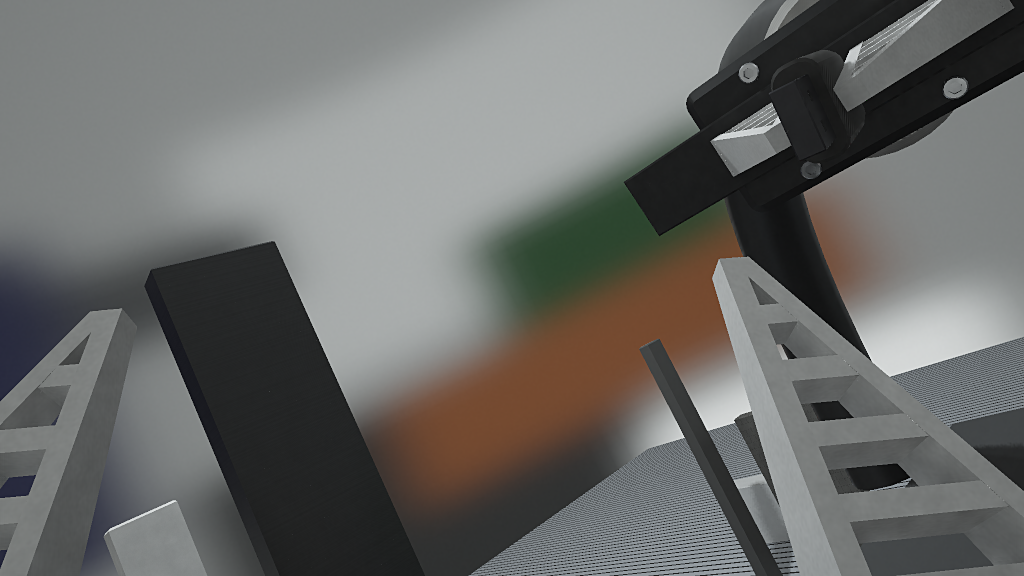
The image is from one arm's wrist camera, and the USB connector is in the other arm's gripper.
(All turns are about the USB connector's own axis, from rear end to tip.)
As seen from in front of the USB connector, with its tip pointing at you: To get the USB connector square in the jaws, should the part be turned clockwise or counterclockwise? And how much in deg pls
7° counterclockwise
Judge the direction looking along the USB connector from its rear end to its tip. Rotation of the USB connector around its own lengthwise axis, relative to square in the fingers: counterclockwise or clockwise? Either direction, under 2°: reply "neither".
counterclockwise
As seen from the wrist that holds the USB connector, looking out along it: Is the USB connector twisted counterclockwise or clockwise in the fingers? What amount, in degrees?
7° counterclockwise
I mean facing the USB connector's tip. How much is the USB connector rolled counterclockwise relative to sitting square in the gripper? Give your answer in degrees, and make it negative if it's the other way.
-7
